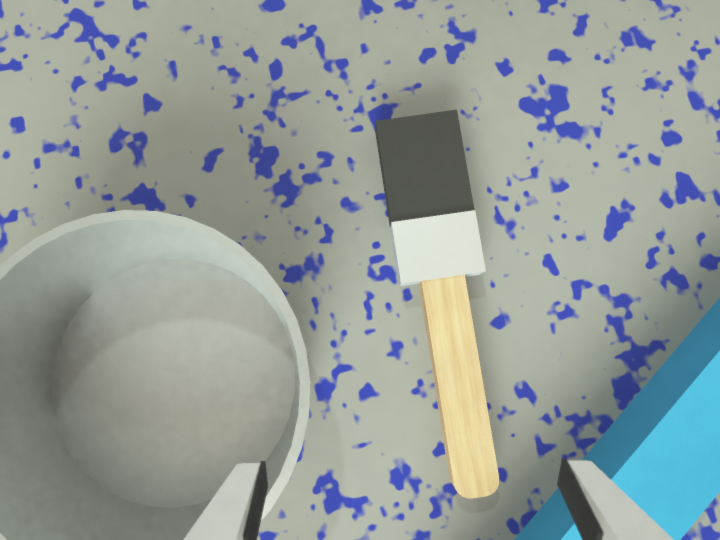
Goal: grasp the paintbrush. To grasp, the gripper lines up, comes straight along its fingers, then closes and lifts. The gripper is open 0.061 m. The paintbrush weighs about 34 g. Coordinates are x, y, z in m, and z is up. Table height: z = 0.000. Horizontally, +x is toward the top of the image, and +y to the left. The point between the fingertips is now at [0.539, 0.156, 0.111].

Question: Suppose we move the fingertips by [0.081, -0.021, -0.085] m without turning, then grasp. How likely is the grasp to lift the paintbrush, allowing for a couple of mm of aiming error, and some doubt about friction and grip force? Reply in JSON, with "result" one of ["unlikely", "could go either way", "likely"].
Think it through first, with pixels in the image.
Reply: Open fingertips: [365, 199] and [520, 197]
Their height above the table: 0.026 m
Way in: clear.
Between the pads: nothing. They close 0.014 m short of it.
Answer: {"result": "unlikely"}

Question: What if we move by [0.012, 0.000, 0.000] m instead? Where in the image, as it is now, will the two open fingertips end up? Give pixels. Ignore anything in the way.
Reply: [268, 415] and [556, 413]

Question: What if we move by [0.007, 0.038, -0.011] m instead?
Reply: [113, 429] and [376, 427]
